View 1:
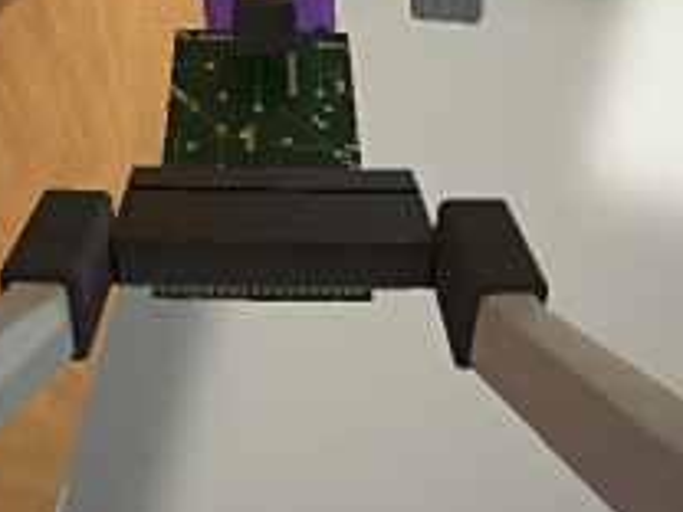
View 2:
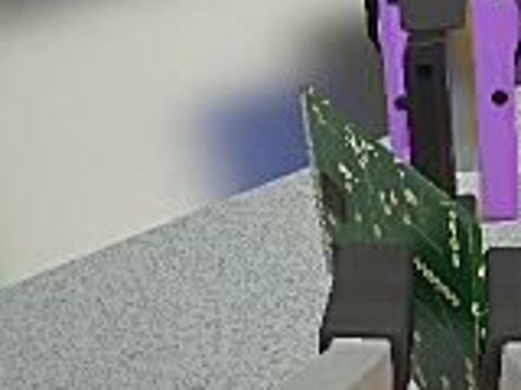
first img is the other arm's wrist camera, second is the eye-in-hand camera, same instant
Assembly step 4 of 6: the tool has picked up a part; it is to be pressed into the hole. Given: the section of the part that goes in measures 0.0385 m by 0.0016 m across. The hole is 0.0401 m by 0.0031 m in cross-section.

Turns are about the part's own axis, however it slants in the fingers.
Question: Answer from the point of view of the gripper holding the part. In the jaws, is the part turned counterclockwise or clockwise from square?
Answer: counterclockwise

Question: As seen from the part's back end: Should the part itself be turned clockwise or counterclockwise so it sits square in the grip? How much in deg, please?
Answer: clockwise, 7°

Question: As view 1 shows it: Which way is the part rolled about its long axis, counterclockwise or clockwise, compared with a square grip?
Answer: clockwise

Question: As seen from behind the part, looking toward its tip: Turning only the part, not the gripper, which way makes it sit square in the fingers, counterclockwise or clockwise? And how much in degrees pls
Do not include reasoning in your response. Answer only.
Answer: clockwise, 7°
